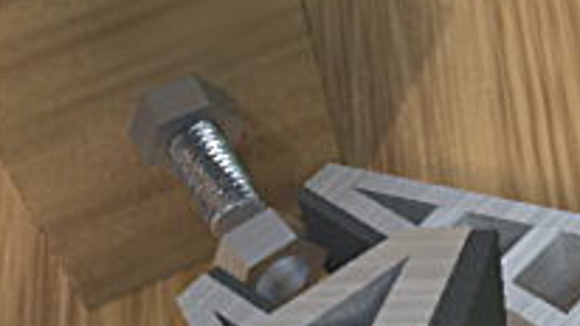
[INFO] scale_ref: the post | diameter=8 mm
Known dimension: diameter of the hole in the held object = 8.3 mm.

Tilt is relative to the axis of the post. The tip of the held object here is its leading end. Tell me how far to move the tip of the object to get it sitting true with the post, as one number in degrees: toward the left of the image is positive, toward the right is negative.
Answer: -11°
